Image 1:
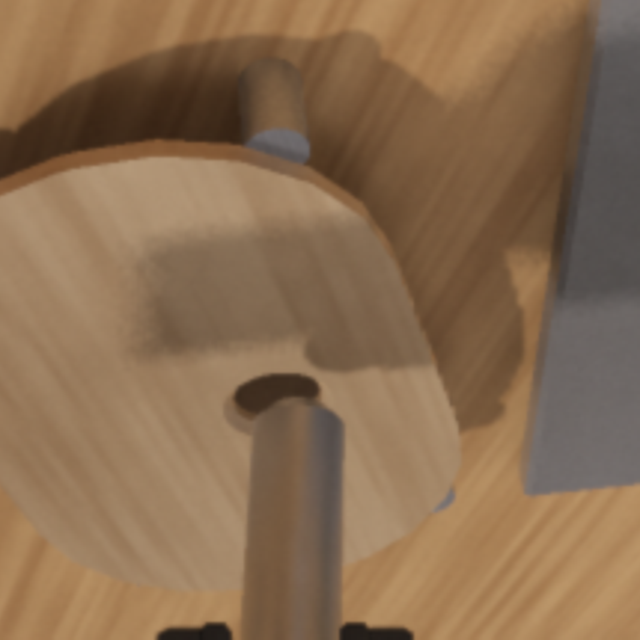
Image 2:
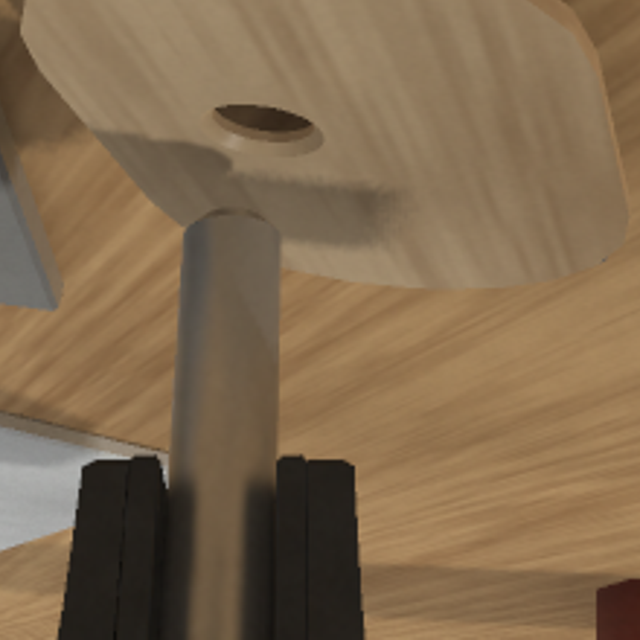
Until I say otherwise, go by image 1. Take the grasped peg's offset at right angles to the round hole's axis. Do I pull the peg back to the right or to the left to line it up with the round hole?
left

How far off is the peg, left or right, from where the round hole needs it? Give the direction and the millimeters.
2 mm right

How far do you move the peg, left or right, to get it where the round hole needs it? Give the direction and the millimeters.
2 mm left

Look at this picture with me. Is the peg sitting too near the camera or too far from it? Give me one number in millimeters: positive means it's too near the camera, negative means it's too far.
+6 mm

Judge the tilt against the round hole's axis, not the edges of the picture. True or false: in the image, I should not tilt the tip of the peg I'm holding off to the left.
False

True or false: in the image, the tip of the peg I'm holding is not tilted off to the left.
True

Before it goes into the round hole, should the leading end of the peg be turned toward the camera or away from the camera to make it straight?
away

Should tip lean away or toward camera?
away
